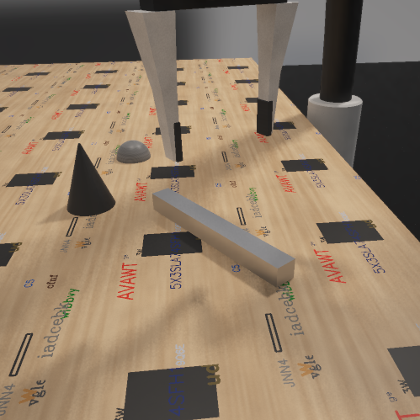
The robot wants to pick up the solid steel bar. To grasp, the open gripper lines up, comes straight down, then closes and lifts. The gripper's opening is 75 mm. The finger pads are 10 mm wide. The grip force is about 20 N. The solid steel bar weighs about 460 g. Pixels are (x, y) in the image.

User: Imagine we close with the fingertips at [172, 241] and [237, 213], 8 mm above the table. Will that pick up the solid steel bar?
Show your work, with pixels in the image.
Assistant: Way in: clear.
The fingers overlap it by 10 mm from their tips.
Width at the pads: 19 mm
Once gripped, the pads press on it head-on.
Weight: about 460 g
Center of mass: [214, 230], 11 mm horizontally from the middle of where it's gripped
The pads can hold that.
Answer: Yes
